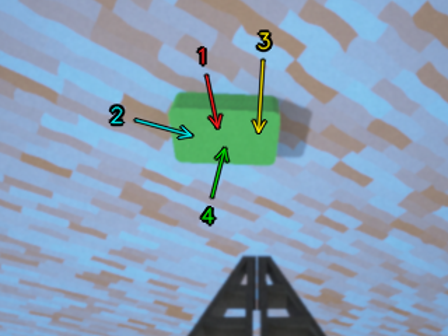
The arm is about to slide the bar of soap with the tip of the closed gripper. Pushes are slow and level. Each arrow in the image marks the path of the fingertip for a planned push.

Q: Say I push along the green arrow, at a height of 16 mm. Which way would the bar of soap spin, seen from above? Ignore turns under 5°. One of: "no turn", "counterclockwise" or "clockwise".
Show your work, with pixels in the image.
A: The push goes from (212, 197) to (224, 148).
In the image, it goes mostly up.
The center of mass is at (226, 130). Projected to the push's height, it's at (225, 134).
The push's line passes through the center of mass.
Pushing up, through the center of mass, slides it with almost no turn.
Answer: no turn
